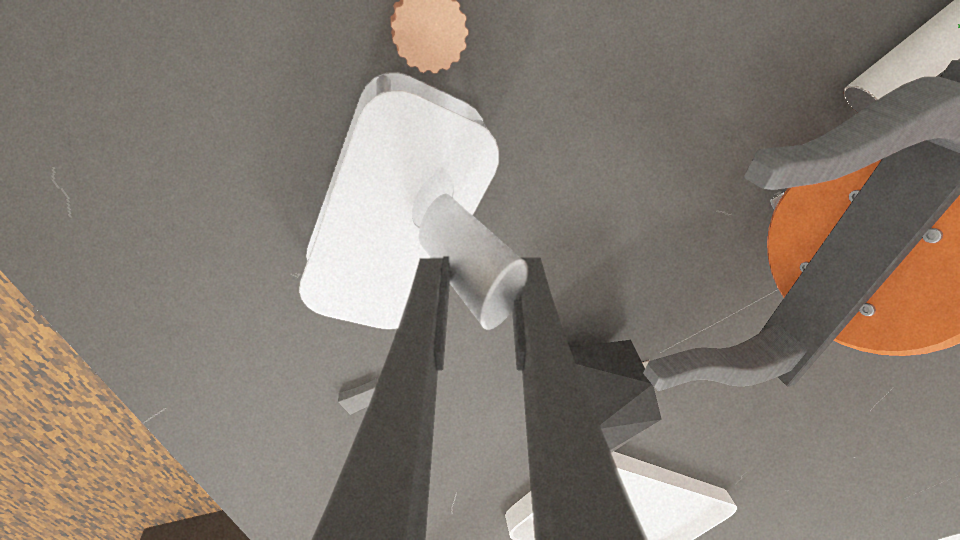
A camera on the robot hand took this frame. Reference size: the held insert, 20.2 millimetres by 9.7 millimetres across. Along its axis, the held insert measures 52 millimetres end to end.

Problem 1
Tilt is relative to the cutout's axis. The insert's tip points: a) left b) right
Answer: a
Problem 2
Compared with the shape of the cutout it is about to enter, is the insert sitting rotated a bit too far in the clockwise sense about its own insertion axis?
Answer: Yes
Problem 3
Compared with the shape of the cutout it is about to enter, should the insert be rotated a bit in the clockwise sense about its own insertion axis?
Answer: No
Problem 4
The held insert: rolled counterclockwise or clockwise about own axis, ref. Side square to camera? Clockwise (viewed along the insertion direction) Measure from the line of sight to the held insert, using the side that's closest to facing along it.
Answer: Counterclockwise
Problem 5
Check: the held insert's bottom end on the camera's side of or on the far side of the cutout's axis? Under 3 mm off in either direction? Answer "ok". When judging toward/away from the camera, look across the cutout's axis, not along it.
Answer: Far side
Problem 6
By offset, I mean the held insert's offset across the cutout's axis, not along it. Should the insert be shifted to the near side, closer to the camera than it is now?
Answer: Yes
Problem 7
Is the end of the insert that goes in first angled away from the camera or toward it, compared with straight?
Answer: away
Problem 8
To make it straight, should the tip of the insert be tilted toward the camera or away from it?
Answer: The tip should be tilted 4.0° toward the camera.
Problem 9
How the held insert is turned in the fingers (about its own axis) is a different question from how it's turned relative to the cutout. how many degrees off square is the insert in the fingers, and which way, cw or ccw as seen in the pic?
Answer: 27.7° cw
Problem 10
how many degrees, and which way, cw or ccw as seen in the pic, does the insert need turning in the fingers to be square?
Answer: 27.7° ccw
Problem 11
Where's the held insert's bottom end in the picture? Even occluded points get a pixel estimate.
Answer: [435, 220]
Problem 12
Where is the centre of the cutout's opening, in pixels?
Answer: [432, 201]
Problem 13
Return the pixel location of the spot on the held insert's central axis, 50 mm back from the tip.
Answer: [501, 292]
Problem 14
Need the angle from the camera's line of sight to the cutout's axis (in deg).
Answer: 27.5°
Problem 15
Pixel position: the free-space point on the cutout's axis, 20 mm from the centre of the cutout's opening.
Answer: [439, 231]
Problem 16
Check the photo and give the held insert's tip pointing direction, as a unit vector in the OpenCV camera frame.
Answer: [-0.41, -0.45, 0.79]
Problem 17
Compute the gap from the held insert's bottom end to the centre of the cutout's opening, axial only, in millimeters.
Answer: 5.4 mm
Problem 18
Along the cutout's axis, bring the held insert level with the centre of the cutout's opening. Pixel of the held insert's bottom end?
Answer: [433, 212]
